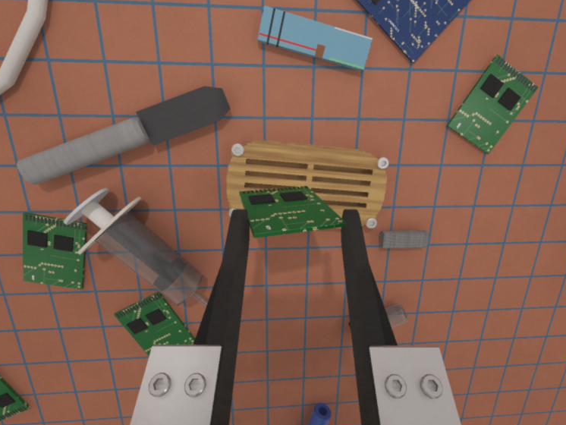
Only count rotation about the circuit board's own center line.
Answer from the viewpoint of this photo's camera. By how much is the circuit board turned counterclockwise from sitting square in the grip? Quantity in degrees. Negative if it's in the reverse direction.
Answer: 0
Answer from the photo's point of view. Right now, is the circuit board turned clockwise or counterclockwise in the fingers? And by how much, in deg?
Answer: 0°
